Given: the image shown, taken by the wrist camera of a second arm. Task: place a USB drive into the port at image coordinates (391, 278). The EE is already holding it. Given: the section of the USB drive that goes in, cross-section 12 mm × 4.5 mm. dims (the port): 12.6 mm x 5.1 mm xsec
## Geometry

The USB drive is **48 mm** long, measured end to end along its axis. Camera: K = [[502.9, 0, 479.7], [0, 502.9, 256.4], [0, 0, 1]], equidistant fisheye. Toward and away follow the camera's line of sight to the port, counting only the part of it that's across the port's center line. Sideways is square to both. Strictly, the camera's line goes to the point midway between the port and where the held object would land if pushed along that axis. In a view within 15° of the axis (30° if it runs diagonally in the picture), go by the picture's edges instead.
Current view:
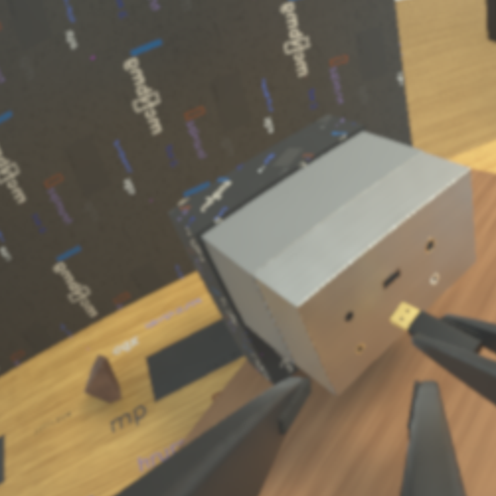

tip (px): (397, 312)
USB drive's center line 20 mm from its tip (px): (428, 329)
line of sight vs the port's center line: 55°
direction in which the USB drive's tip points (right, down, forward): [-0.85, -0.38, 0.38]
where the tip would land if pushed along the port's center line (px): (384, 305)

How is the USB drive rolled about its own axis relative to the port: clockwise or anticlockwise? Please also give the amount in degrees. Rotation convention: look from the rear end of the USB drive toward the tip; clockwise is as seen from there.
Unclear from this view: somewhere between 19° clockwise and 17° anticlockwise. I'd look again from closer, or from another side.

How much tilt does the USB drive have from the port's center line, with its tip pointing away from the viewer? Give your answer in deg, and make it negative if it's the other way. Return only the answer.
-5

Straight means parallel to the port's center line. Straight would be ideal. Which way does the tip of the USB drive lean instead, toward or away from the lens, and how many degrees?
Toward the lens, 5°

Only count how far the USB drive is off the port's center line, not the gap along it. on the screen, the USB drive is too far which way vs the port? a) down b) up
a

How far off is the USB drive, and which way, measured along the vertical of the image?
13.9 mm toward the bottom

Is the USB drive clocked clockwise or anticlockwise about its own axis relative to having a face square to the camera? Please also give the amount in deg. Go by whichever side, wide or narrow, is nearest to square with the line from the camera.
Can't tell exactly from this view: probably between 33° clockwise and 2° anticlockwise. A closer look or another angle would help.

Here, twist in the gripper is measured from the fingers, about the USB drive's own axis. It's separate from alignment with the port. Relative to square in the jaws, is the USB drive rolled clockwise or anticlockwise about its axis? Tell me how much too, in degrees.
Can't tell exactly from this view: somewhere between 8° anticlockwise and 43° anticlockwise. A closer look or another angle would help.
